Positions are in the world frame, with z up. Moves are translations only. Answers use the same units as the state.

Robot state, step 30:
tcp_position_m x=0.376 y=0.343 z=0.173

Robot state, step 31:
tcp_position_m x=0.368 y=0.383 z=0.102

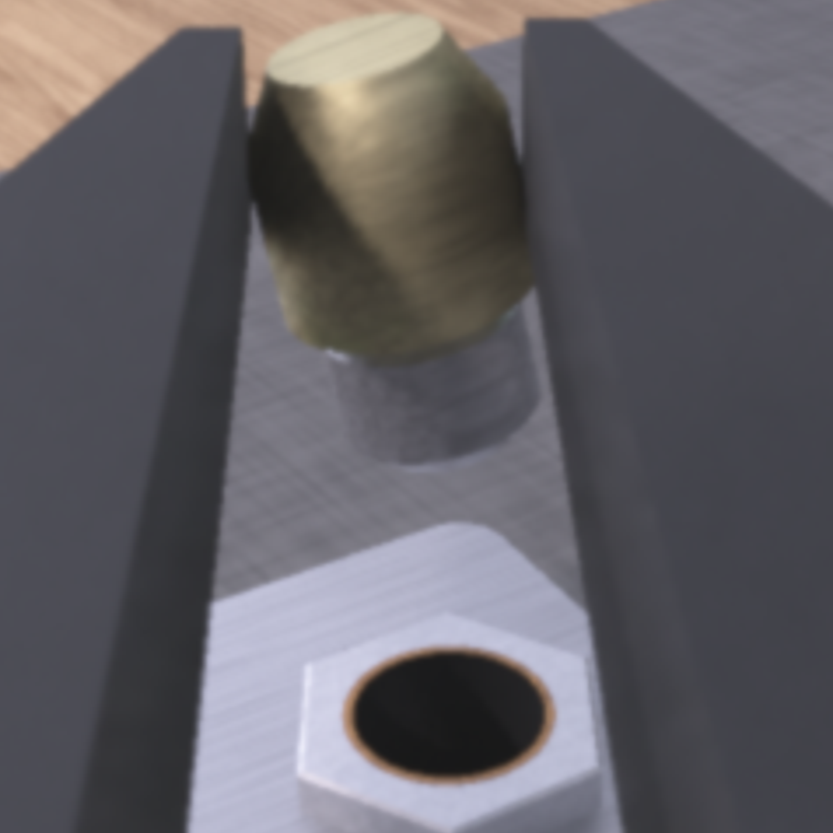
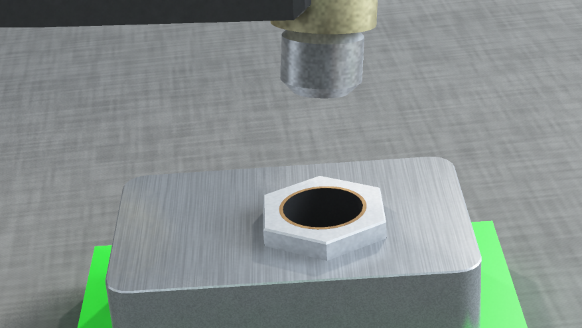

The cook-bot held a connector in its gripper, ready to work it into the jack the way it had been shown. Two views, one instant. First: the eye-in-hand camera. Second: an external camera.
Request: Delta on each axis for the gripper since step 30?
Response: x=-0.008 y=0.040 z=-0.071
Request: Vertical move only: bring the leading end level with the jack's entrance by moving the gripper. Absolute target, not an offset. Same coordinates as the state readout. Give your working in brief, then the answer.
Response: Now at x=0.368 y=0.383 z=0.102
Move by x=0.000 y=0.000 z=-0.028
x: 0.368 + 0.000 = 0.368
y: 0.383 + 0.000 = 0.383
z: 0.102 - 0.028 = 0.074
Final answer: x=0.368 y=0.383 z=0.074
